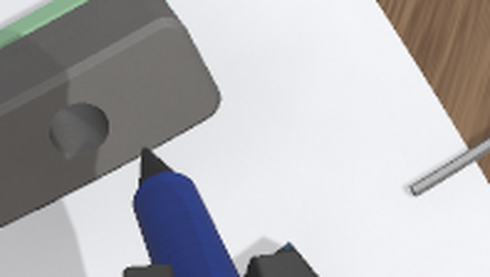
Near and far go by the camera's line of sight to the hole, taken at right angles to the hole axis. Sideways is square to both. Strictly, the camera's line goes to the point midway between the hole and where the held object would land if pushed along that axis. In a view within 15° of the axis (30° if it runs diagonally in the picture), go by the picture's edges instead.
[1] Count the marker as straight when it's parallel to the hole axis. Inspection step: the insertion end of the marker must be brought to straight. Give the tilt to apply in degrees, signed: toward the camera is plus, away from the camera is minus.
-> 4°

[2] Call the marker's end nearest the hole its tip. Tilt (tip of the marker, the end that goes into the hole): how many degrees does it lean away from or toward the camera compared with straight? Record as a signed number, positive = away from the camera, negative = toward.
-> 4°

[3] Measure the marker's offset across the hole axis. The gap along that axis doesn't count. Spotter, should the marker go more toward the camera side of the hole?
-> No

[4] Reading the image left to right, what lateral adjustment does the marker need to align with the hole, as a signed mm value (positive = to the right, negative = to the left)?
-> -11.1 mm

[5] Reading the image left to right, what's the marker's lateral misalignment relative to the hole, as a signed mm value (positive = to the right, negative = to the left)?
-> +11.1 mm

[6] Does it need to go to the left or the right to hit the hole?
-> left
